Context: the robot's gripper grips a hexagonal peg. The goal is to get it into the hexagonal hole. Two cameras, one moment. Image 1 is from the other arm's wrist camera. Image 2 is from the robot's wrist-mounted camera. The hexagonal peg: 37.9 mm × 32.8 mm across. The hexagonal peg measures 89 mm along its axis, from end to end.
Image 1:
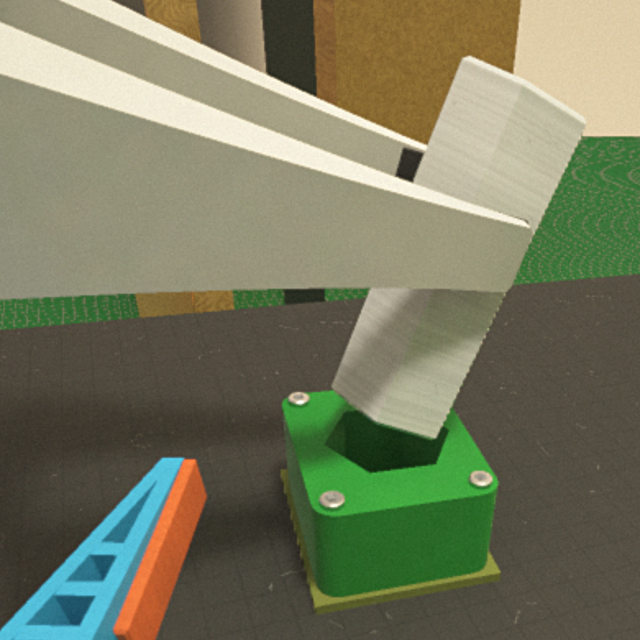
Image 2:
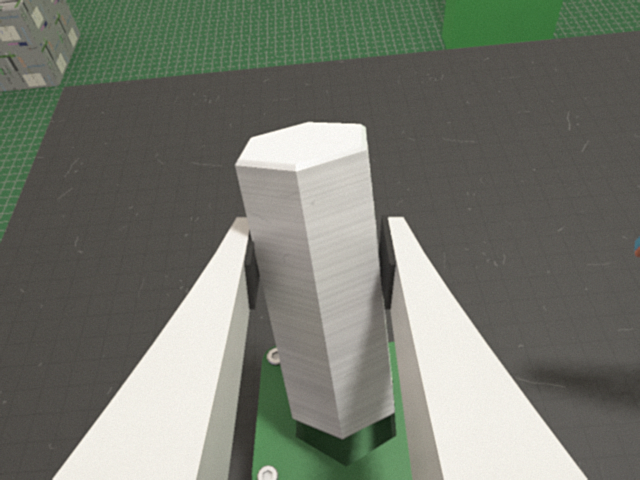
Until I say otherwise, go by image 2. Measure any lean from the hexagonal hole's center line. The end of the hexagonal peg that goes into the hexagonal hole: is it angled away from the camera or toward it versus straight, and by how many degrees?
Toward the camera, 24°
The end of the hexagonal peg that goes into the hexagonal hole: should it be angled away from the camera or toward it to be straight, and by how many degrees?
Away from the camera, 24°
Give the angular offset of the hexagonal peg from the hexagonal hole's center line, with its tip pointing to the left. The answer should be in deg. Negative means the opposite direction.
-3
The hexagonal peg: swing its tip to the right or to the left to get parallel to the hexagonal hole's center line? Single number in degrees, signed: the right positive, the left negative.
-3
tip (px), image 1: (388, 408)
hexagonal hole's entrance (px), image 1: (388, 436)
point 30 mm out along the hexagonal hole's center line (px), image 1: (390, 346)
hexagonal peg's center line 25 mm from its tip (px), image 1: (422, 331)
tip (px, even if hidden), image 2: (344, 396)
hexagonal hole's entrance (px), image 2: (345, 407)
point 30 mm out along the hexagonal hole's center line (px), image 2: (341, 371)
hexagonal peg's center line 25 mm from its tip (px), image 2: (334, 337)
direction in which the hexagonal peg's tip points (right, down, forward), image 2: [0.14, 0.88, 0.46]
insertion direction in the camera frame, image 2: [0.07, 0.62, 0.78]
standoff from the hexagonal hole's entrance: 10 mm
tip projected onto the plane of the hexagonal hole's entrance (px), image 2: (345, 407)
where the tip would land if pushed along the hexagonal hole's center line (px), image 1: (388, 436)
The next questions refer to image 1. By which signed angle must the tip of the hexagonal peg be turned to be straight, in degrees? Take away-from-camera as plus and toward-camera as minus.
+11°
